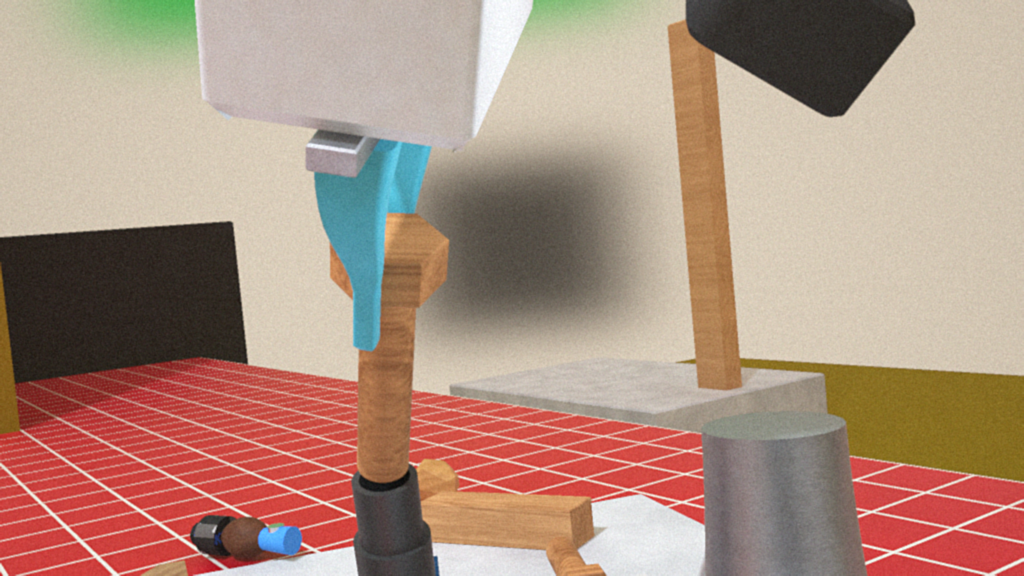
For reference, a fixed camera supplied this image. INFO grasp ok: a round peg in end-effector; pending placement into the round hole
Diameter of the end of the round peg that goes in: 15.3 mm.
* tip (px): (382, 464)
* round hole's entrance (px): (384, 477)
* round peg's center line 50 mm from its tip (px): (387, 327)
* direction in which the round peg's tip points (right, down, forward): [-0.09, 0.84, 0.54]
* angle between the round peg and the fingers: 0°
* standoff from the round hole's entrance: 3.8 mm
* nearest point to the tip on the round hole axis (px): (383, 466)
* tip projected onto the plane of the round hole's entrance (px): (384, 475)
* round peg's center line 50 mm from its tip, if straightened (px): (363, 310)

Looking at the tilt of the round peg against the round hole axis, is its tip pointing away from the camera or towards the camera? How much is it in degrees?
away, 12°

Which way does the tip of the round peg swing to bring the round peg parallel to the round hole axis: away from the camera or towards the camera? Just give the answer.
towards

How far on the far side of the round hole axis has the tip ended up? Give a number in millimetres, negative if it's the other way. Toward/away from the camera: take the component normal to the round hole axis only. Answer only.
1.2

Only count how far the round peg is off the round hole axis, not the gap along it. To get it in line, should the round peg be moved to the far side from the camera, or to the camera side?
To the camera side, 1.2 mm.
